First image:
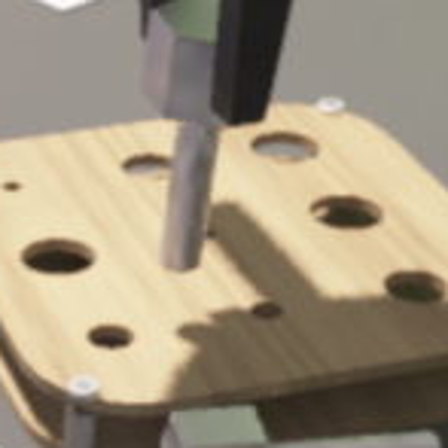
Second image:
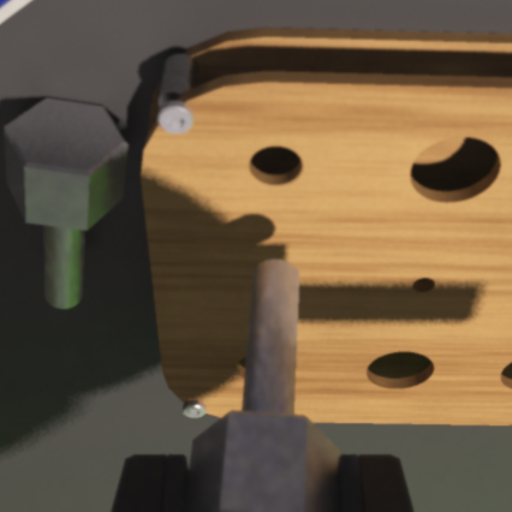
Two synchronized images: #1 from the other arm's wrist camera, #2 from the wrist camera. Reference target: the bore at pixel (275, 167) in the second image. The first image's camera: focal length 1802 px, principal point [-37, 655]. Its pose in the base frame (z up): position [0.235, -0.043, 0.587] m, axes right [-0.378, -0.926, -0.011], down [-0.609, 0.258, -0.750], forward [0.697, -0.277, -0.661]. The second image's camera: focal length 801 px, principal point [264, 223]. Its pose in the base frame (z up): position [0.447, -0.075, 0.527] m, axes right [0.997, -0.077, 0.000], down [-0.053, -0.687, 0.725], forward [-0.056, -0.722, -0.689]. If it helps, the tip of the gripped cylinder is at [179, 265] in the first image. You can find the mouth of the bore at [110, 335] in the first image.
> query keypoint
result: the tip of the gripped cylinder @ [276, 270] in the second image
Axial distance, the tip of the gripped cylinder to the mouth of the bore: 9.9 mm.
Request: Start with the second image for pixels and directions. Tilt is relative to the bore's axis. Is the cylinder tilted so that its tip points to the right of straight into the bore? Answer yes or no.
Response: yes
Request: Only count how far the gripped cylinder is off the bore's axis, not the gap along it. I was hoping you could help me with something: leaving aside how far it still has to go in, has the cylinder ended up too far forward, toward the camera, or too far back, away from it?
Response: back
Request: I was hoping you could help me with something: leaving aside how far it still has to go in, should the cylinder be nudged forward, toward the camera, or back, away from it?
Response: forward
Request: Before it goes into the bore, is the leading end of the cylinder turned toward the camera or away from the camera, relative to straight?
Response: toward
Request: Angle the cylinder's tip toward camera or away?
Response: away
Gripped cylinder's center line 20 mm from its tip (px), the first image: [197, 139]
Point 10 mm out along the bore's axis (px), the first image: [113, 276]
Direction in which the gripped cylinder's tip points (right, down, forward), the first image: [-0.04, 0.72, 0.69]
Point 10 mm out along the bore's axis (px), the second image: [276, 219]
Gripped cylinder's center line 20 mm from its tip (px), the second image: [268, 398]
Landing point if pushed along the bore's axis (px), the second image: [275, 218]
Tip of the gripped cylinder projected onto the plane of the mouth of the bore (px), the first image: [174, 323]
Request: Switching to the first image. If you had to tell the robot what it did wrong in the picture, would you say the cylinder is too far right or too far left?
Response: I'd say it's too far right.
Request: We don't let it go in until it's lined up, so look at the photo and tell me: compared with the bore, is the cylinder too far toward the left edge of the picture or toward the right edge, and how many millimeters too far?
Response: Toward the right edge, 9.3 mm
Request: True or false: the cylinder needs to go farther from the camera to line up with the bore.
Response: False
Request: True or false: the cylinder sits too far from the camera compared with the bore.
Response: True
